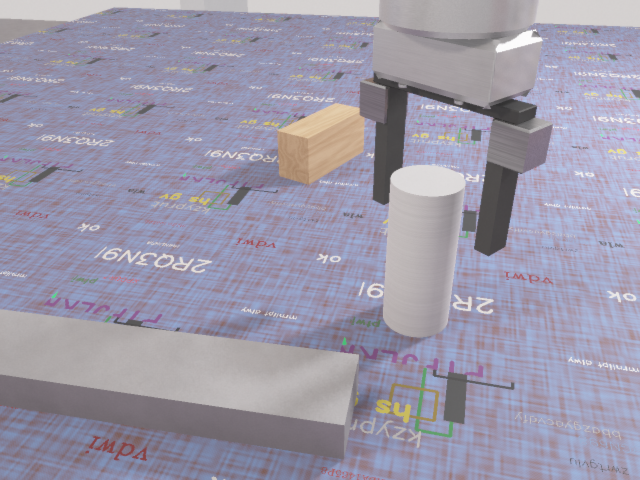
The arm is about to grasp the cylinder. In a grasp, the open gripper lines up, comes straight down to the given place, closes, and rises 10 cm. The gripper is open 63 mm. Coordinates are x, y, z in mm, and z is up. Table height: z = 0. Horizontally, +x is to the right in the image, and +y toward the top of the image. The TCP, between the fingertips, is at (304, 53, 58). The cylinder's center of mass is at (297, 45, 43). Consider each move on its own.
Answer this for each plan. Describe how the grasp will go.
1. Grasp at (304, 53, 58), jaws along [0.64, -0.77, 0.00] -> It's held firmly, and lifts cleanly.
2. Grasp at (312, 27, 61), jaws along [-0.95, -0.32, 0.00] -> A finger catches its edge, and pushes it aside.
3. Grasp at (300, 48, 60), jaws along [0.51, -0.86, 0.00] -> It's held firmly, and lifts cleanly.
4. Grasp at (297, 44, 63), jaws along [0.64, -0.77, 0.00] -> It's held firmly, and lifts cleanly.
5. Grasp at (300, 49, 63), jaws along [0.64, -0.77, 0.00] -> It's held firmly, and lifts cleanly.
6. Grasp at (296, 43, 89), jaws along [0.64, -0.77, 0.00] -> The fingers miss it, and close on air.
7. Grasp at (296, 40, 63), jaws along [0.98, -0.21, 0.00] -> It's held firmly, and lifts cleanly.
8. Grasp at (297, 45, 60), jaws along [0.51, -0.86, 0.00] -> It's held firmly, and lifts cleanly.
